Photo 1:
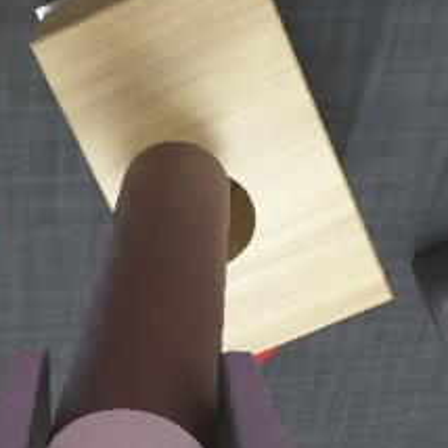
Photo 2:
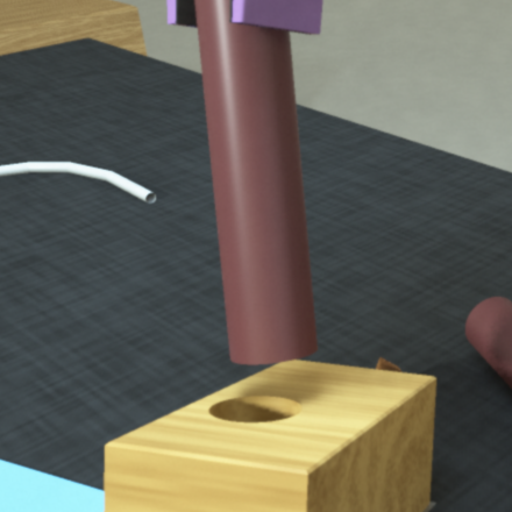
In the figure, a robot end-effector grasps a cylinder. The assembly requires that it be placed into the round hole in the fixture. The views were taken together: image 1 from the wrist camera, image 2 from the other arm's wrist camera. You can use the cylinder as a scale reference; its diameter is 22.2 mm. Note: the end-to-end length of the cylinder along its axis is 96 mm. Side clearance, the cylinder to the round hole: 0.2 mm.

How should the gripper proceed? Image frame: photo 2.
Swing the cylinder's tail end 6.9° to the right, pivoting on its leading end. Shift the cylinder 4.1 mm to the left and 11.3 mm nearer to the camera. Then guide it straight in.
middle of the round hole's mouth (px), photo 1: (203, 221)
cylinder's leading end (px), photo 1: (175, 192)
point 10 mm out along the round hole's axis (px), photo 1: (206, 237)
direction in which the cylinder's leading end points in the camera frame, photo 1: [0.09, -0.45, 0.89]
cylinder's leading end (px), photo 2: (274, 353)
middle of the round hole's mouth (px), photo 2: (256, 408)
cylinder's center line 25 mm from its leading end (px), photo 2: (265, 260)
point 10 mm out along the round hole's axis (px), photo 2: (257, 370)
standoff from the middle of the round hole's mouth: 11.5 mm
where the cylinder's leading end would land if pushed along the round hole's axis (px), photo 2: (273, 395)
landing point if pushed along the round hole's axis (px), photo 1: (174, 175)
